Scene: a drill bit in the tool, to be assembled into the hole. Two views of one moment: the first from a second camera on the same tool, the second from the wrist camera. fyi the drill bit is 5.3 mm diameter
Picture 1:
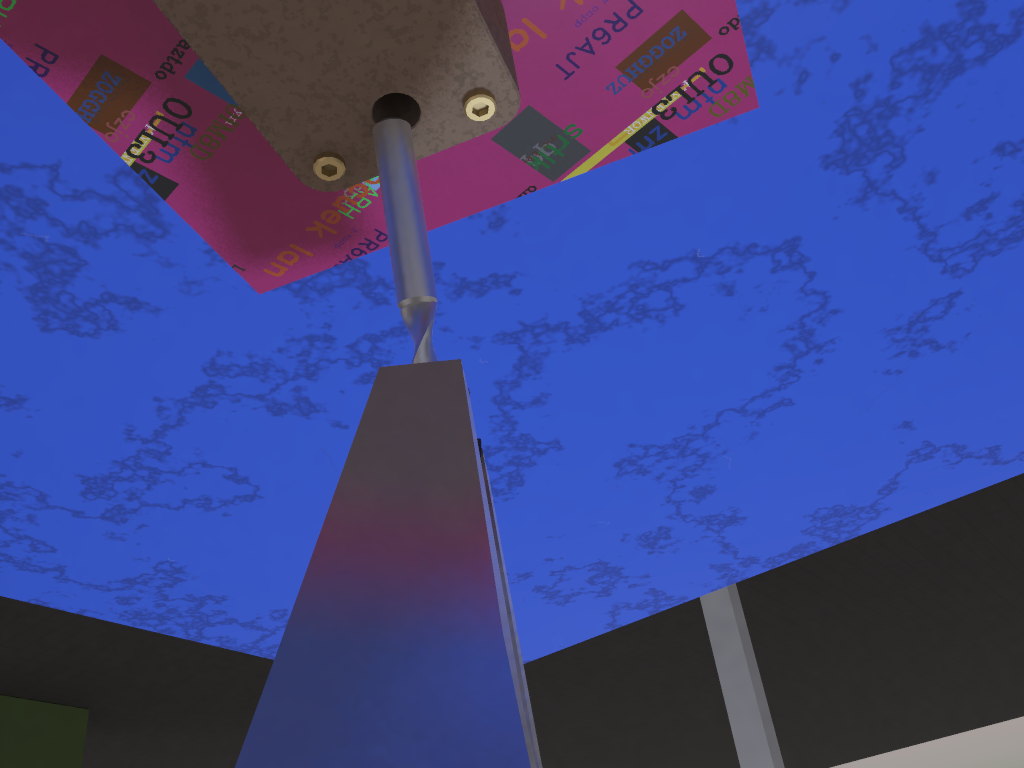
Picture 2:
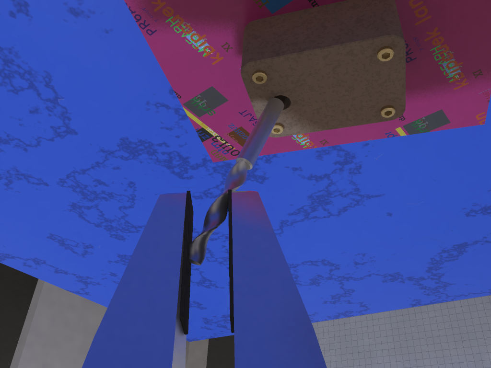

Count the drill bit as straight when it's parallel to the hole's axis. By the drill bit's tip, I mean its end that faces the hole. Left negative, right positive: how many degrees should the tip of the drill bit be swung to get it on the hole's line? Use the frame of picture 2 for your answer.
-21°
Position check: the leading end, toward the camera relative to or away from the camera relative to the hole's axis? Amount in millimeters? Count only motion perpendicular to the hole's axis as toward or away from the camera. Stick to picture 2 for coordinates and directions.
Toward, 1 mm
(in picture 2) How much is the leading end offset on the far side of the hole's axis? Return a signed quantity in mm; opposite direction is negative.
-1
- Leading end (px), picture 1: (391, 125)
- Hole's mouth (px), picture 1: (396, 113)
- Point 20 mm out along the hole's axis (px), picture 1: (404, 219)
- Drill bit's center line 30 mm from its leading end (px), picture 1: (422, 333)
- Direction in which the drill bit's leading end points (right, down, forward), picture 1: [-0.16, -0.96, 0.24]
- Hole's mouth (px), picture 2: (280, 103)
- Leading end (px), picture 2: (276, 102)
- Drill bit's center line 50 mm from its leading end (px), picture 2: (206, 233)
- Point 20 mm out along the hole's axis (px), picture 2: (280, 152)
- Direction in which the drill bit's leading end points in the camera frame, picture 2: [0.40, -0.76, 0.51]
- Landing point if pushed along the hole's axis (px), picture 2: (276, 100)
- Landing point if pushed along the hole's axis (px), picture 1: (390, 121)
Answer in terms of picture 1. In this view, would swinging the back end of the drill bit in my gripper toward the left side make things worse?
No
